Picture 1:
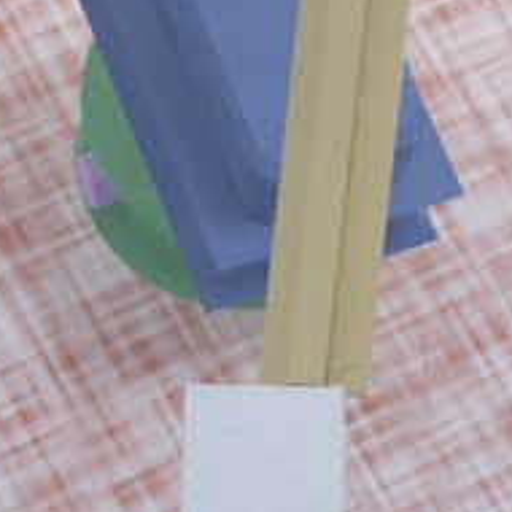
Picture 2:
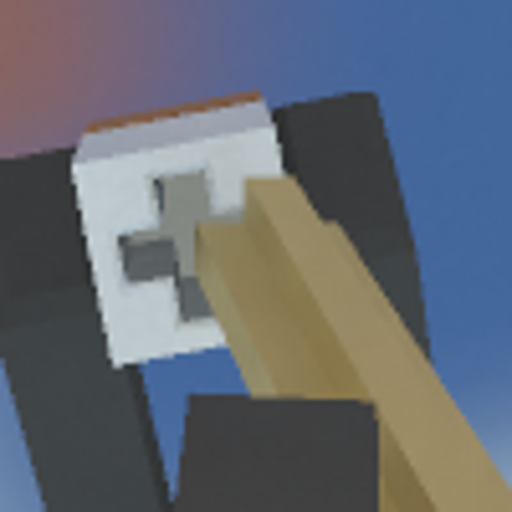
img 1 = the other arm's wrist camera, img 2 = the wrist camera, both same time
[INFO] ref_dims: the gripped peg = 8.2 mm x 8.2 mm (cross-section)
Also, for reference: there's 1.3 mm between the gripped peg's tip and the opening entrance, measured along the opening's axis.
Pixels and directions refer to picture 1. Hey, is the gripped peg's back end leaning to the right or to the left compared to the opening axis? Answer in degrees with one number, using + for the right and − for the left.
6
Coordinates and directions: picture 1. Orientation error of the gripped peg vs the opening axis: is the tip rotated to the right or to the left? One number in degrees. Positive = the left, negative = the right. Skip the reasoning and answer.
6
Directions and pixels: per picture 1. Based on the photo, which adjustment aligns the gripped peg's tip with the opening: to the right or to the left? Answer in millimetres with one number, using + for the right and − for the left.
-4.1
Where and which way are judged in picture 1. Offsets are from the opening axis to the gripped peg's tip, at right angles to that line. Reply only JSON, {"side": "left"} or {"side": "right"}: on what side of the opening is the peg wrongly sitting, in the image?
{"side": "right"}
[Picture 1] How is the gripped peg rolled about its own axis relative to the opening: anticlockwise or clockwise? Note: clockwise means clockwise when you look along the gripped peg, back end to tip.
Clockwise
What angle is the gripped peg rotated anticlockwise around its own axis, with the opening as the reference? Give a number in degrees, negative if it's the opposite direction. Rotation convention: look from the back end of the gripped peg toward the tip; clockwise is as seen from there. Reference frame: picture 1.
-13
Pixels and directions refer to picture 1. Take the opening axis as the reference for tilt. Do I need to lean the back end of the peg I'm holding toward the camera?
No.
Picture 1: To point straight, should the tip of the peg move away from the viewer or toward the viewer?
toward
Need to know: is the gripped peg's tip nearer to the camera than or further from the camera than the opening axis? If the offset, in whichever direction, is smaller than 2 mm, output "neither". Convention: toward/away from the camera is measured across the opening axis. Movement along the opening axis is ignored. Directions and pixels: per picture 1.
neither
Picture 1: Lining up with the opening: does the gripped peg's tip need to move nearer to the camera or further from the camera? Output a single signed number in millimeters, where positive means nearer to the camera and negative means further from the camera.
-0.2
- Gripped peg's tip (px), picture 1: (311, 392)
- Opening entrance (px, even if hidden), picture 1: (258, 408)
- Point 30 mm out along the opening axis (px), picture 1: (263, 48)
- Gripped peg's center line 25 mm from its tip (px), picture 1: (347, 68)
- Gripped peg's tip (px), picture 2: (265, 246)
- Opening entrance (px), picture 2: (193, 247)
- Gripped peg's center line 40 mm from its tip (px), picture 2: (394, 479)
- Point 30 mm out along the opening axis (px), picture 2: (196, 319)
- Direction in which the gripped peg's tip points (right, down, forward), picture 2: [-0.17, -0.37, 0.91]
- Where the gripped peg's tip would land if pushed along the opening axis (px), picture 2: (264, 243)
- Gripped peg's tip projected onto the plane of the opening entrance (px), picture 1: (311, 407)
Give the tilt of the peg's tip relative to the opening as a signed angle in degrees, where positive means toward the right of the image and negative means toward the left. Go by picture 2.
-7°
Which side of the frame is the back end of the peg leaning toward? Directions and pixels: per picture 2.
Right
